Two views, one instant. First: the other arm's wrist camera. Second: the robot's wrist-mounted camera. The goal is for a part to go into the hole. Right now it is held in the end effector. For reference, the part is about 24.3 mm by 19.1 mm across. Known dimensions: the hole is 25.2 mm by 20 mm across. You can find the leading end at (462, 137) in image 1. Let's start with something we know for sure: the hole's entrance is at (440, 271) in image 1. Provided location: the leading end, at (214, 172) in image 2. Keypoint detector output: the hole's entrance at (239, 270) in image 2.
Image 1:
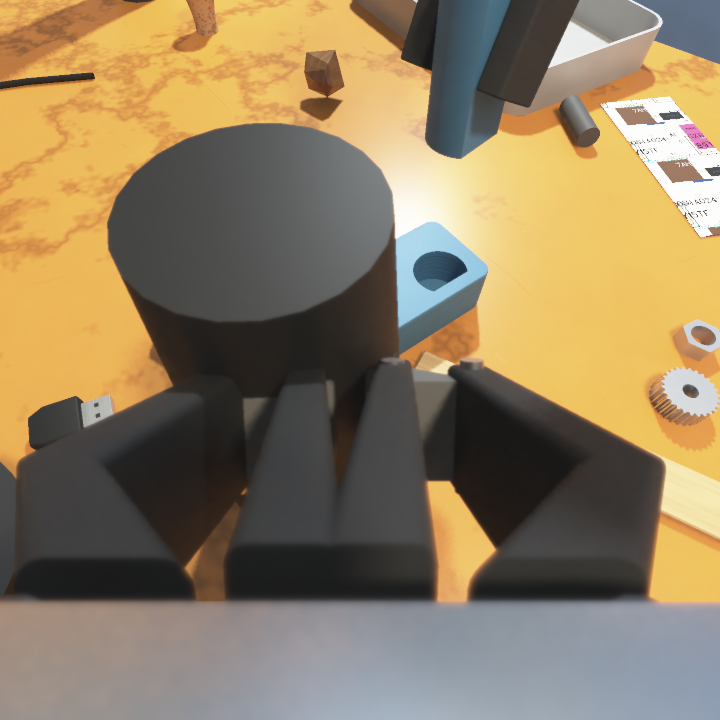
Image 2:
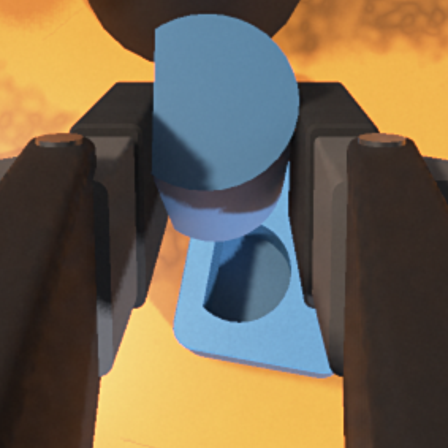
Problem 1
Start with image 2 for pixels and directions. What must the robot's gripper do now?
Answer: Tilt the part's back end 3° left, pivoting on its leading end. Twist it 10° clockwise, as seen from its back end. Move the part 0.61 cm down in the image. Then push it straight in.
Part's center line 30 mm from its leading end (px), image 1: (480, 33)
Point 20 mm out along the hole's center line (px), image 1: (447, 239)
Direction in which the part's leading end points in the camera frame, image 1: [0.01, 0.57, 0.82]
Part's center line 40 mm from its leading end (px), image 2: (206, 104)
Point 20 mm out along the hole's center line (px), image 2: (234, 256)
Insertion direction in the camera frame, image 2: [0.06, 0.30, 0.95]
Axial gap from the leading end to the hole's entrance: 6.97 cm
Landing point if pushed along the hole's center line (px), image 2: (238, 245)
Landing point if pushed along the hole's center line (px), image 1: (432, 279)
